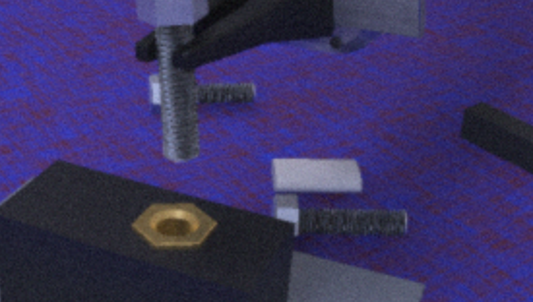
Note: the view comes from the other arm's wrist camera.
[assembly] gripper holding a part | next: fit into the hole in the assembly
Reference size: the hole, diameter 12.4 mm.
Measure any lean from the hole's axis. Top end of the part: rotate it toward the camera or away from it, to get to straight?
Toward
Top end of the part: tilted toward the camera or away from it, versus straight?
Away
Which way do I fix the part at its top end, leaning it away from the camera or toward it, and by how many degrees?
Toward the camera, 3°
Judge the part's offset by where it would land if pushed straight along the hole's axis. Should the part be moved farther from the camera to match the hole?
No
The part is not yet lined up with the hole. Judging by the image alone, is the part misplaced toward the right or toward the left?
Toward the right
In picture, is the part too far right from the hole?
Yes
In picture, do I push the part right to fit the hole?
No
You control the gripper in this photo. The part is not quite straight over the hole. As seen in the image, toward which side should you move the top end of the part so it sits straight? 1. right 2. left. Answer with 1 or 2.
1
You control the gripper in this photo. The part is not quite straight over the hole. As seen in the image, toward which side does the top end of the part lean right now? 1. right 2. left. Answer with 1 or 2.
2
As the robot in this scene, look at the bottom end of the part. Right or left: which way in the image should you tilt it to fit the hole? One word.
left
